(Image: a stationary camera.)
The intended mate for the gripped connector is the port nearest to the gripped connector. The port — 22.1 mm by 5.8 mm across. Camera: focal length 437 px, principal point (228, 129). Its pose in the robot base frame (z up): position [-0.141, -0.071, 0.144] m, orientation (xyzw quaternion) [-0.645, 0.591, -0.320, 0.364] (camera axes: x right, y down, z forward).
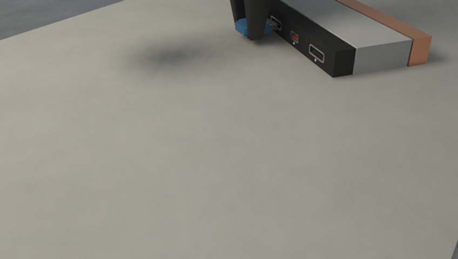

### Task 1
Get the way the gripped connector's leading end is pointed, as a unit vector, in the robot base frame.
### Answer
[0.50, -0.86, -0.01]

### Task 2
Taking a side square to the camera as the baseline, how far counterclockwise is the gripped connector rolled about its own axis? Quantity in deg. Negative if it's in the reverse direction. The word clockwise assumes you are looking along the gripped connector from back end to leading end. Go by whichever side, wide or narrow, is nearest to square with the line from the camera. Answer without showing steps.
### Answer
-21

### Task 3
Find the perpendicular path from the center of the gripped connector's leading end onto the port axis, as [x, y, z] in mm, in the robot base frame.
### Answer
[0.0, 0.0, -0.2]

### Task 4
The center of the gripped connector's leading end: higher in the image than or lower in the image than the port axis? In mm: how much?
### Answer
0.2 mm higher

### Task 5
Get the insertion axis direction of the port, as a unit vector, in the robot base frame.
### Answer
[0.41, -0.91, 0.00]

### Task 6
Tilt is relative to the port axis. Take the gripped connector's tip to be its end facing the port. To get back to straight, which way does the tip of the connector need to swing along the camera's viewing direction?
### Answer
Toward the camera

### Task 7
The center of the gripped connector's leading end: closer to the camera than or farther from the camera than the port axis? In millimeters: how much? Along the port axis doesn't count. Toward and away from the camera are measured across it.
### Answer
Unclear from this view: probably between 5.0 mm closer and 6.0 mm farther. I'd look again from closer, or from another side.

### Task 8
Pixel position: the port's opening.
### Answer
(275, 23)

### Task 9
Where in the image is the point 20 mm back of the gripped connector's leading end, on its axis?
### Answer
(253, 26)

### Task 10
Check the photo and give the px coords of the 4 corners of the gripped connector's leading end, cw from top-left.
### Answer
(266, 17), (277, 24), (277, 29), (266, 22)

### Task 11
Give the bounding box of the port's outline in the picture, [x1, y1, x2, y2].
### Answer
[271, 16, 280, 29]

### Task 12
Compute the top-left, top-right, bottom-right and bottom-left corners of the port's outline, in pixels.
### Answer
(271, 16), (280, 23), (280, 29), (271, 22)

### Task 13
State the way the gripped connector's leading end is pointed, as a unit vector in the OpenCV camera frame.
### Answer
[0.91, -0.23, 0.35]

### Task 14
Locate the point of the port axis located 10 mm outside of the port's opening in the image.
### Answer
(266, 24)

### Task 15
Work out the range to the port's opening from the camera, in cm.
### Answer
42.5 cm

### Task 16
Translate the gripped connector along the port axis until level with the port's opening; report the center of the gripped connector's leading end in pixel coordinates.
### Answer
(275, 22)

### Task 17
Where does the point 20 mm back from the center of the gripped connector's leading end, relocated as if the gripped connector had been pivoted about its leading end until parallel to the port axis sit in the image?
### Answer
(252, 25)
